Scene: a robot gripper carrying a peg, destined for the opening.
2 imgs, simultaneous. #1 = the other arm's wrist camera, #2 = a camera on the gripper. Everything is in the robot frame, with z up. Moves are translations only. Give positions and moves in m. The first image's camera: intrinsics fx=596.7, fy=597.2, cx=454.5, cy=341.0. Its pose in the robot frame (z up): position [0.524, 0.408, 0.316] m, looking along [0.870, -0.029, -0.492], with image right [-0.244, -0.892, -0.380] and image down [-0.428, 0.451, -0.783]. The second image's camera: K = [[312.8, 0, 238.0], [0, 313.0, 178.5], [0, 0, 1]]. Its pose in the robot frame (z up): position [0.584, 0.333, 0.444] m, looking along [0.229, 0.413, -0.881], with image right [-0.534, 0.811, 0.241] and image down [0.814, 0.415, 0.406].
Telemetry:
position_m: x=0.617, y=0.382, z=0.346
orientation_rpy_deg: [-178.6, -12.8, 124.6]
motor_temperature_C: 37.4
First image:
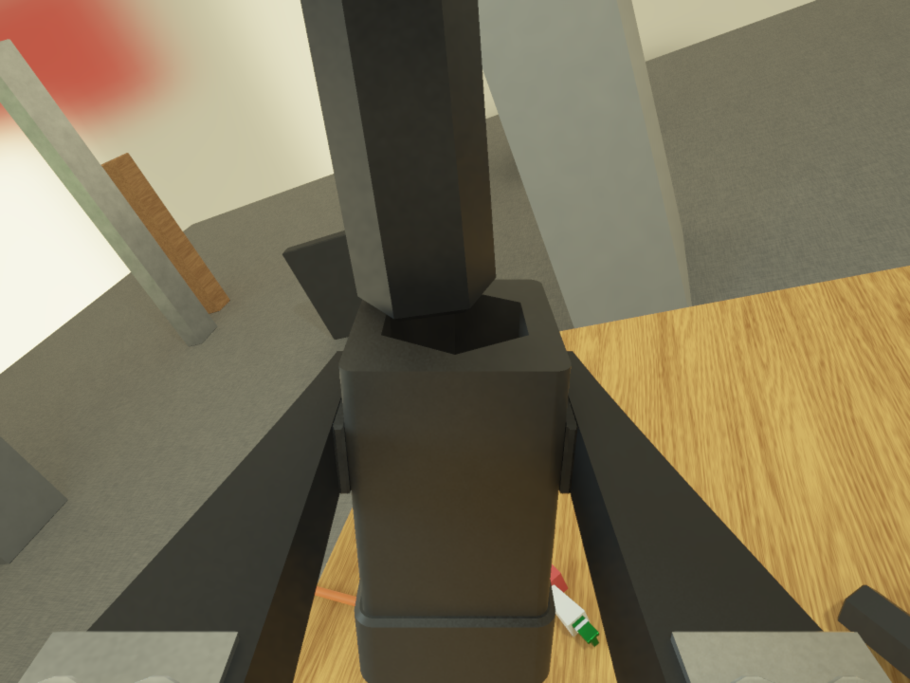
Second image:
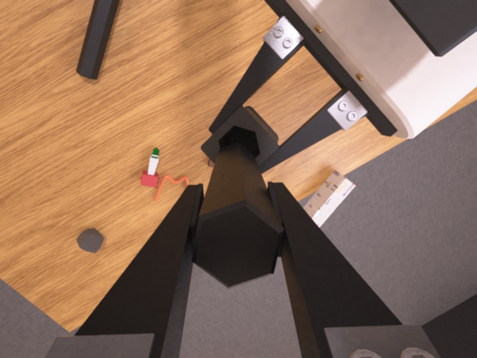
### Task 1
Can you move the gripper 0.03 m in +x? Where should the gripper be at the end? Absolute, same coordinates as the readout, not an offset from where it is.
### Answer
x=0.647, y=0.382, z=0.346
